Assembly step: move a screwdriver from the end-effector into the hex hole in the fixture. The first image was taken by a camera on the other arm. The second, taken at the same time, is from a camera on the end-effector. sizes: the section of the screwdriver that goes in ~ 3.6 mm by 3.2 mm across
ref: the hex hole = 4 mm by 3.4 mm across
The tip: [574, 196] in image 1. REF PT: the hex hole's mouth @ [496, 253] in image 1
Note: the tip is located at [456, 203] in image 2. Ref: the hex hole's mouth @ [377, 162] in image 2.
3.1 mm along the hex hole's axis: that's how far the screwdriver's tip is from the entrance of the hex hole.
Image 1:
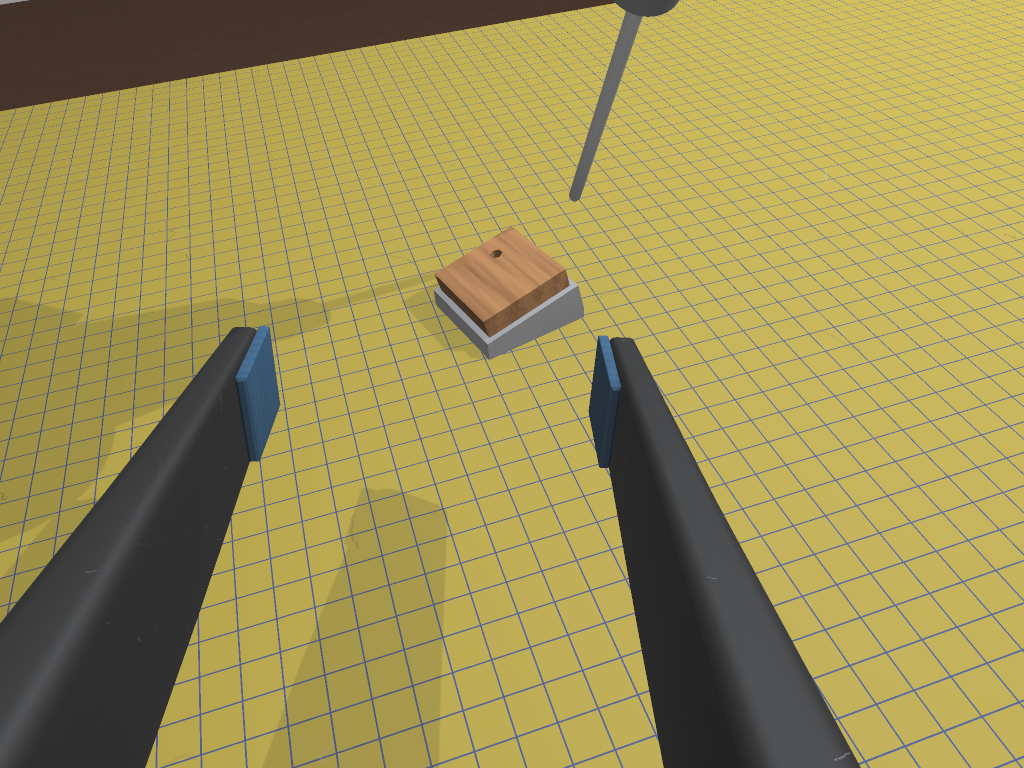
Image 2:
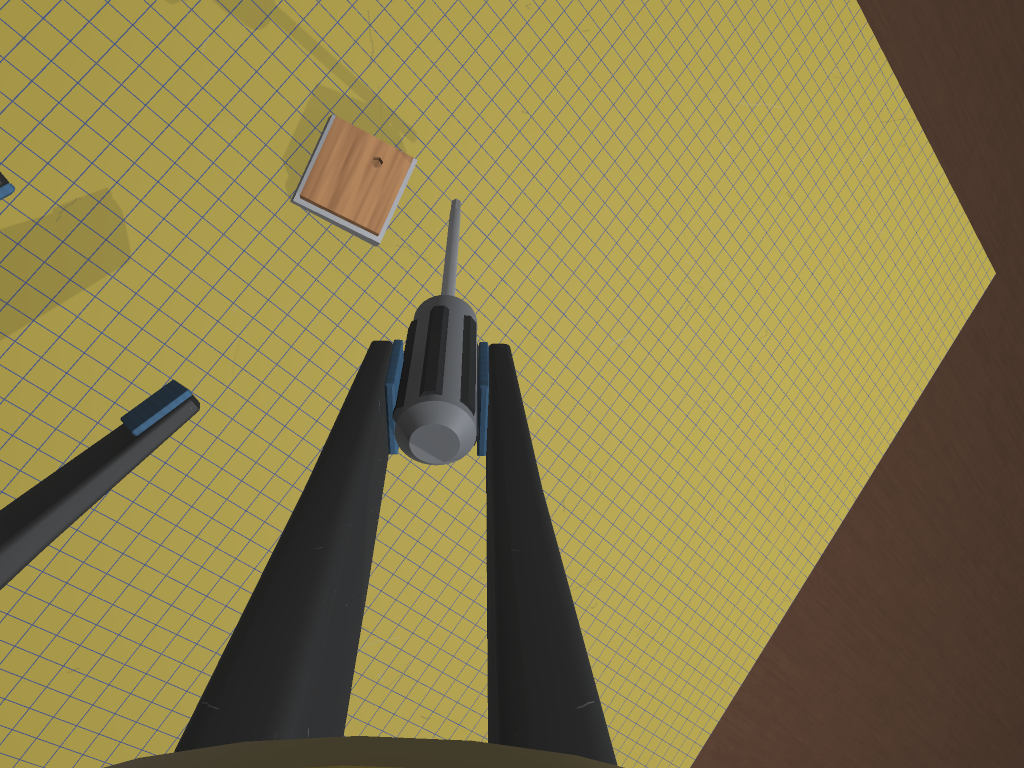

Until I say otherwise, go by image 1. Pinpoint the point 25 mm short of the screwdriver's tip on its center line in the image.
[588, 152]

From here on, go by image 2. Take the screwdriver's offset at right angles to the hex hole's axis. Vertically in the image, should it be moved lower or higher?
Higher

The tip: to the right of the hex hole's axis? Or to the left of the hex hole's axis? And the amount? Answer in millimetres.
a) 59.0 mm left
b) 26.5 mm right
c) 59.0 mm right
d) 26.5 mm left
b

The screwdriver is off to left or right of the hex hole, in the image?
Right

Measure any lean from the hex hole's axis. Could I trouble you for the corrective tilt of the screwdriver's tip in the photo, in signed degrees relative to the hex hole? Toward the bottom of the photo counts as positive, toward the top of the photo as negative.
+29°

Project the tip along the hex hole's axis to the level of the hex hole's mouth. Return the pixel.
[454, 204]

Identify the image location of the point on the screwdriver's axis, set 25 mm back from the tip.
[453, 229]

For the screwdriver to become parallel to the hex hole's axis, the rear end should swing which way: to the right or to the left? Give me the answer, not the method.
Right

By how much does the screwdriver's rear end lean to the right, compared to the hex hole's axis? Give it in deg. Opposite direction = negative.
-12

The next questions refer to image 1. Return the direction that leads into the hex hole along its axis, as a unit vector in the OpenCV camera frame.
[0.24, 0.63, 0.73]

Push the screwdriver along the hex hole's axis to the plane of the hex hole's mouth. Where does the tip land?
[576, 205]

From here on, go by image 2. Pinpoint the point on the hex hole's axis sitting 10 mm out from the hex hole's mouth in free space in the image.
[380, 155]

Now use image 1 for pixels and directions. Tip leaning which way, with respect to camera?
Away from the camera.

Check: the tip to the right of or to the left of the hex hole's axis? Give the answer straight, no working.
Right
